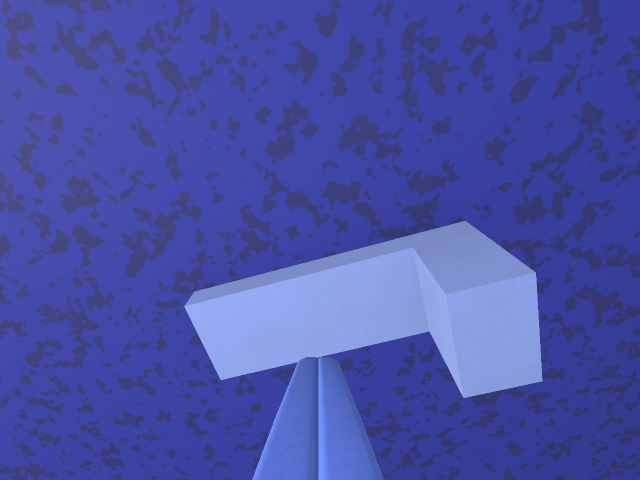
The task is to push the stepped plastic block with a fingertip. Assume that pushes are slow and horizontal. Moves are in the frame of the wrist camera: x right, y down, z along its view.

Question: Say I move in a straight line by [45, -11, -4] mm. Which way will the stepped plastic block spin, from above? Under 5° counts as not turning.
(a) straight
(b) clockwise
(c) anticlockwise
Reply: a
